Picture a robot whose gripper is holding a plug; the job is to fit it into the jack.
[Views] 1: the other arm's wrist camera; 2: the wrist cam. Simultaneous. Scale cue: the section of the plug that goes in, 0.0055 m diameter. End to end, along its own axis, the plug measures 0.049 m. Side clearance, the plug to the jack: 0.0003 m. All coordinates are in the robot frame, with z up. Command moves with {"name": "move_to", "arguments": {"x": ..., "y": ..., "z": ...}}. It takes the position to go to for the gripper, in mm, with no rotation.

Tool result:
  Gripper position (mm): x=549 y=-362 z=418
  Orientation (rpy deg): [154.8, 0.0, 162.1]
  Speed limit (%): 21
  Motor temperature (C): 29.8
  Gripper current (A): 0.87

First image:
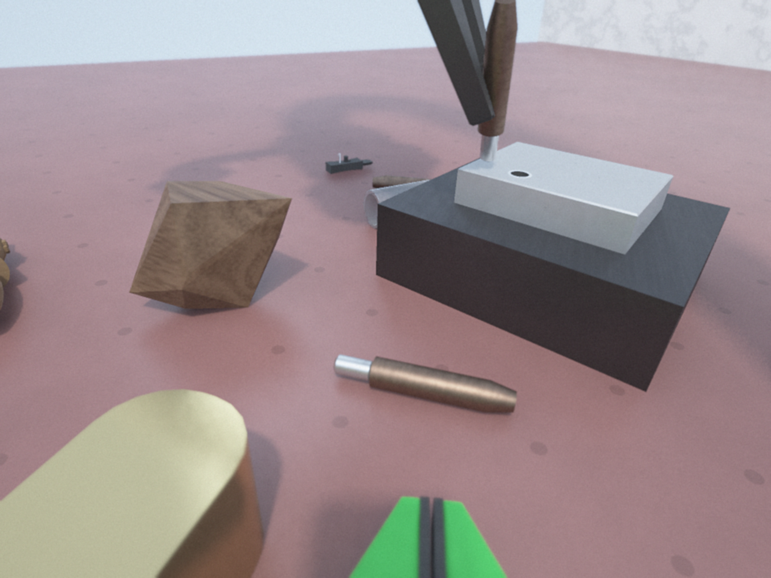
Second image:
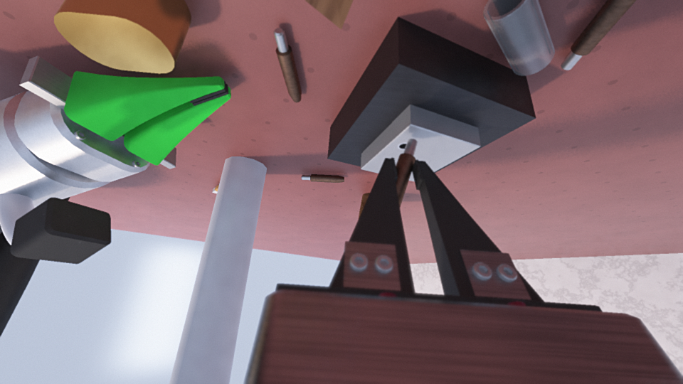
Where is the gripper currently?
x=549 y=-362 z=418
